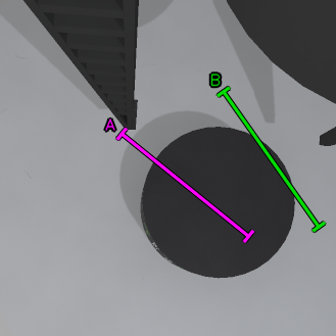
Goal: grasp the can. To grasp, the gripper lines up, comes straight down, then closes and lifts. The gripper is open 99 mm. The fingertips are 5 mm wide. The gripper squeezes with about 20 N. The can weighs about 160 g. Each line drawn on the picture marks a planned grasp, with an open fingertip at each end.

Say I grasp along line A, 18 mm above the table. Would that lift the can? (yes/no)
no
